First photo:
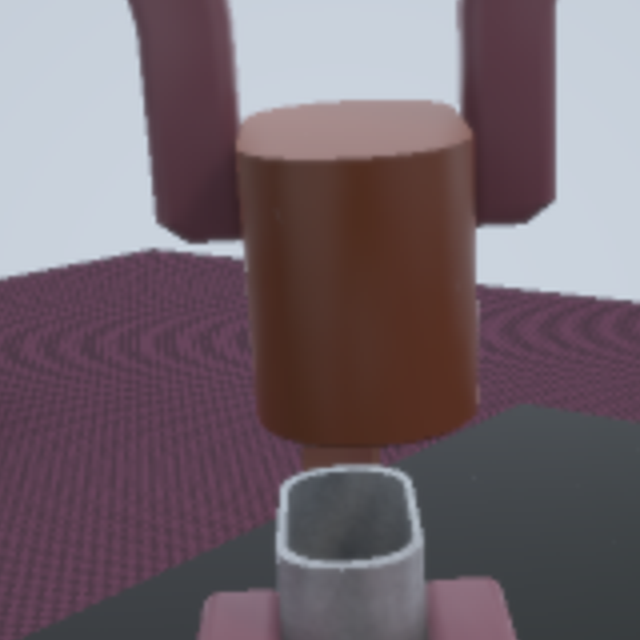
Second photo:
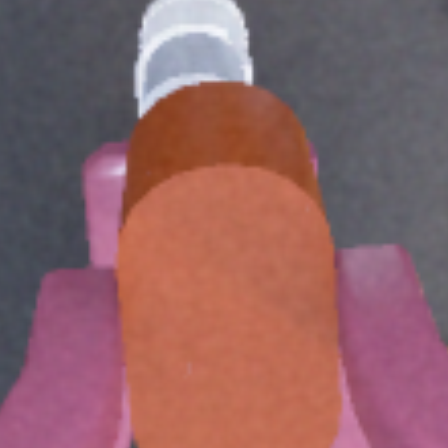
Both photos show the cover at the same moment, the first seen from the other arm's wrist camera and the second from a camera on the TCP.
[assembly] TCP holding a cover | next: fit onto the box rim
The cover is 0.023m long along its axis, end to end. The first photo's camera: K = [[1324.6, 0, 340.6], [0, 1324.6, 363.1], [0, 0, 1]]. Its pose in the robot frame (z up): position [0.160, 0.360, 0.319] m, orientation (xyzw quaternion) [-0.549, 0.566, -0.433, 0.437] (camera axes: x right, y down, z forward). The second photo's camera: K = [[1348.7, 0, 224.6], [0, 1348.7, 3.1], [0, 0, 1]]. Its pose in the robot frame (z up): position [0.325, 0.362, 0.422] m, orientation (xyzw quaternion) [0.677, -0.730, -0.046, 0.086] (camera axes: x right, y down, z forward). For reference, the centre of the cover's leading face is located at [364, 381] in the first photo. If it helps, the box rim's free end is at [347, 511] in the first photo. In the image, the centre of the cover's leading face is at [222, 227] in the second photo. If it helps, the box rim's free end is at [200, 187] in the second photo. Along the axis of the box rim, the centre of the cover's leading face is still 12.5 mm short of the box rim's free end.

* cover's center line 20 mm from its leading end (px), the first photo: [353, 161]
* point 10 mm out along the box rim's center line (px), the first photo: [341, 408]
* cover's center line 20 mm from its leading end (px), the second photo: [229, 321]
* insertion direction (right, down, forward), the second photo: [-0.03, -0.19, 0.98]
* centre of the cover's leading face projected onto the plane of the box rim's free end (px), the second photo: [219, 189]
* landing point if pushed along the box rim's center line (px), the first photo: [371, 511]

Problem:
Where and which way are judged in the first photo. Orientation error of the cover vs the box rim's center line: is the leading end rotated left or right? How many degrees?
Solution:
right, 0.1°

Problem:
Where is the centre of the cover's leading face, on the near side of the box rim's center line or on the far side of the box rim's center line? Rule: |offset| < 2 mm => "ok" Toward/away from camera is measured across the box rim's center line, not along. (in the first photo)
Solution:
ok

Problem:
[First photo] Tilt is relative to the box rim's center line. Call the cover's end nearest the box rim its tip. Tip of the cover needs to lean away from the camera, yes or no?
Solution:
No

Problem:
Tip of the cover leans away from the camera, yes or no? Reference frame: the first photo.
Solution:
Yes

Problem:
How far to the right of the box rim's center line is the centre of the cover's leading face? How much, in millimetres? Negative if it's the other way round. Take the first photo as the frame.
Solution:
2

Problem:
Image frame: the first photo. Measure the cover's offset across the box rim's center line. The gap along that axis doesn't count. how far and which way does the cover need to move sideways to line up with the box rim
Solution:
2 mm left

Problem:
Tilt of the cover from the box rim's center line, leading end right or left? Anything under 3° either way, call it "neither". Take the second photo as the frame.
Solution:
neither
